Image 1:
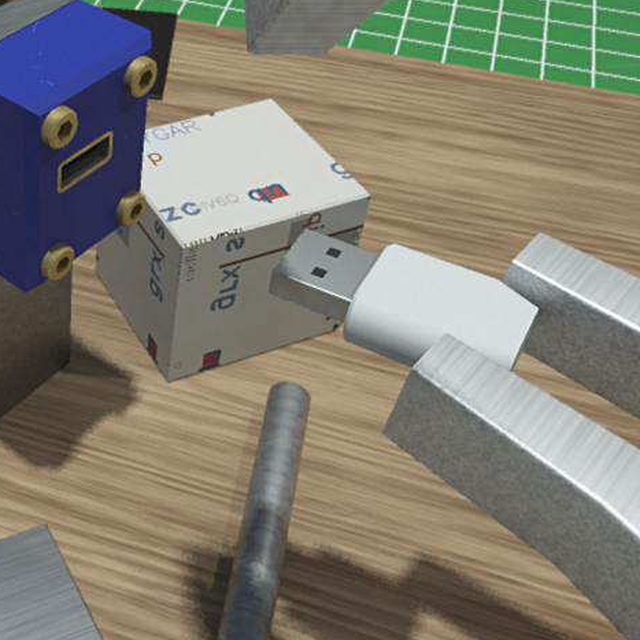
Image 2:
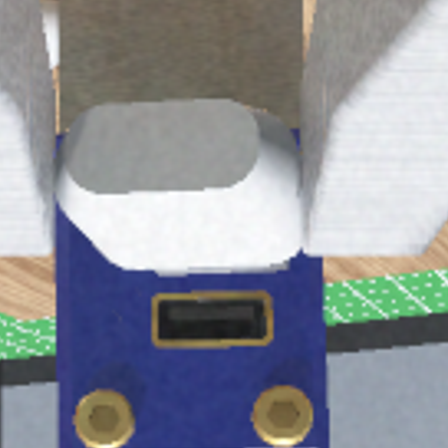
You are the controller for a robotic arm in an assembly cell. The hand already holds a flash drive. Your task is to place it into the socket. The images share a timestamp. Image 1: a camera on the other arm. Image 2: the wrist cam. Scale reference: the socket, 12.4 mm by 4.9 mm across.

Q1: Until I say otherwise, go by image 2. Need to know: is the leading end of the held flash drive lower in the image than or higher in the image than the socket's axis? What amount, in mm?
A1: 2.3 mm lower
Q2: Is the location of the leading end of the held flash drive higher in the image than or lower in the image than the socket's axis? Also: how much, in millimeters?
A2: 2.3 mm lower
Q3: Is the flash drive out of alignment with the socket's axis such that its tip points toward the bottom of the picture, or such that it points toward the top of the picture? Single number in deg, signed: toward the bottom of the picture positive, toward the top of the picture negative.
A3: -2.3
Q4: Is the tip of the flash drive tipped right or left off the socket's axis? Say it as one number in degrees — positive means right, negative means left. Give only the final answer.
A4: 9.3
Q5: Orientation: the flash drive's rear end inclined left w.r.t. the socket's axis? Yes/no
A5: yes
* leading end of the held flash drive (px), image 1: (287, 260)
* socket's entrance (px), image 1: (85, 161)
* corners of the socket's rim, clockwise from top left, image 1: (60, 166), (109, 134), (108, 157), (60, 189)
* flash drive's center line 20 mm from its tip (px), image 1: (423, 311)
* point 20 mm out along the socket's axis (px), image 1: (179, 213)
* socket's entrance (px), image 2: (212, 319)
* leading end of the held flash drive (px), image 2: (222, 248)
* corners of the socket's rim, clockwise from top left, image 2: (157, 299), (265, 297), (266, 339), (158, 341)
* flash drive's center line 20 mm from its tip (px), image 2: (188, 192)
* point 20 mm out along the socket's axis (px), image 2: (216, 276)
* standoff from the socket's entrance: 39.5 mm
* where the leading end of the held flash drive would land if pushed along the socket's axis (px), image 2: (212, 339)
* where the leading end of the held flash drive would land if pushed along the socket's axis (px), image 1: (85, 150)
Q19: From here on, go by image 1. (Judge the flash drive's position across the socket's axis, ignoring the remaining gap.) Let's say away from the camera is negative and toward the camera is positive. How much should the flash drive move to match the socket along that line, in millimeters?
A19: -1.6 mm
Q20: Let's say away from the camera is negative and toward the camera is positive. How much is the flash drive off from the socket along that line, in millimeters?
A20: +1.6 mm
